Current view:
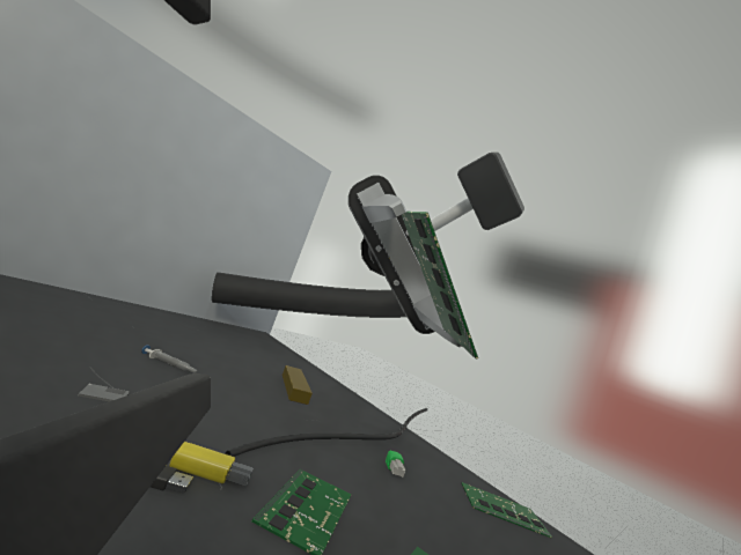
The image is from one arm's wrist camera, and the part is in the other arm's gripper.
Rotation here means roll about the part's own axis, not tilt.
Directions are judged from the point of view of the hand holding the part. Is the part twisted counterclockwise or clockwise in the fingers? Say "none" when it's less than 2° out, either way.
counterclockwise
